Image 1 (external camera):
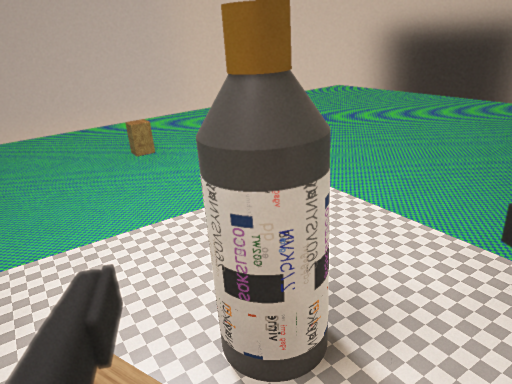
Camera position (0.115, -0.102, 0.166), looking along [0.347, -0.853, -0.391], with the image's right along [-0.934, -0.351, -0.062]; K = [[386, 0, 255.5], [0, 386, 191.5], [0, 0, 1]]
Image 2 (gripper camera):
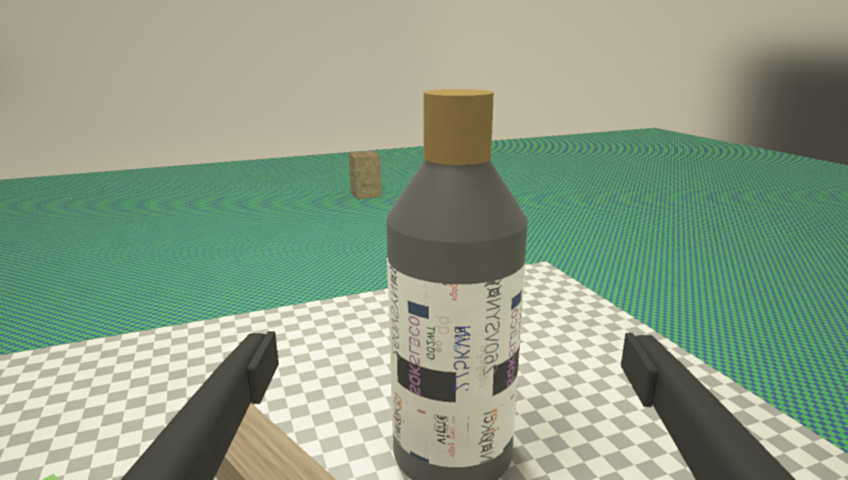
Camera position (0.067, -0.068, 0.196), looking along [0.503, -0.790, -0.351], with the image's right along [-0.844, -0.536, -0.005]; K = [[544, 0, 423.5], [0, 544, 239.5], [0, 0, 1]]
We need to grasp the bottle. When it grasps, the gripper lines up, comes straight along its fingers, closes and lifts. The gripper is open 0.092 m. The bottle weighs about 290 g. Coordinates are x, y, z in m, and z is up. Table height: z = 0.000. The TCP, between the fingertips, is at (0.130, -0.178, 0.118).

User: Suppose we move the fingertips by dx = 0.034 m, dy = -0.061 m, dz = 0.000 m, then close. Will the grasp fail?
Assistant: Yes.
